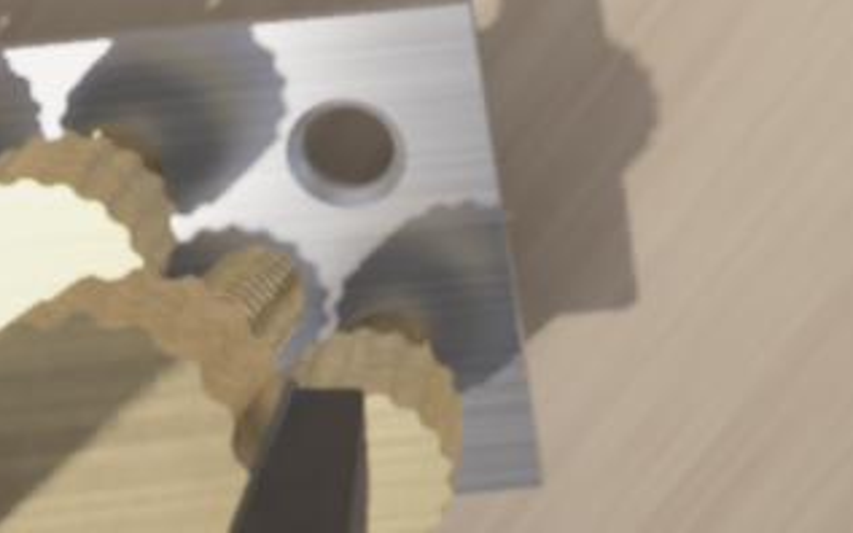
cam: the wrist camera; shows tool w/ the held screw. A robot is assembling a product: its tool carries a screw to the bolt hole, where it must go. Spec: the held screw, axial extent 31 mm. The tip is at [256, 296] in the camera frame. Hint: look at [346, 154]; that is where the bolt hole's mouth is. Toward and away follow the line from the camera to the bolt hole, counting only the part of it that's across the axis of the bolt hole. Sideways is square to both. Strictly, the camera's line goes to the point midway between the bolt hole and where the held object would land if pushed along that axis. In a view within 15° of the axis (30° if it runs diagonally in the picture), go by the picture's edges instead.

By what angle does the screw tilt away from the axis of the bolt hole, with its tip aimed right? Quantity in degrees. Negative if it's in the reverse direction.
8

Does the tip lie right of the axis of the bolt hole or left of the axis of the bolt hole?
Left

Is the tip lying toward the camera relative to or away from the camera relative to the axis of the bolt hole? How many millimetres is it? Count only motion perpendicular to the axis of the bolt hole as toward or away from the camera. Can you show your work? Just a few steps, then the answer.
Tip at [256, 296], bolt hole at [346, 154]
Gap along the axis ≈ 25.2 mm
Pushed straight in, it lands at [337, 120]
Its miss has a component of 28.3 px toward the camera
Scale that way ≈ 8.94 px/mm
Offset = 28.3 / 8.94 = 3.2 mm
=> Toward, 3.2 mm

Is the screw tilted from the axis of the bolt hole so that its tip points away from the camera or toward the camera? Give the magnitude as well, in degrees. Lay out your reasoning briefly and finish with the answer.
If it were straight, the screw would be seen about 42° from end-on
It's seen about 24° from end-on
Its rear end leans 42 - 24 = 18° toward the camera, so its tip points away from the camera
=> Away, 18 degrees
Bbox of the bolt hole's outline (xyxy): [299, 111, 392, 195]
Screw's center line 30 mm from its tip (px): [71, 501]
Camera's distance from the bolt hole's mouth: 12.6 cm
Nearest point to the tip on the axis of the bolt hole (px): [267, 338]
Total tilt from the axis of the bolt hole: 20 degrees
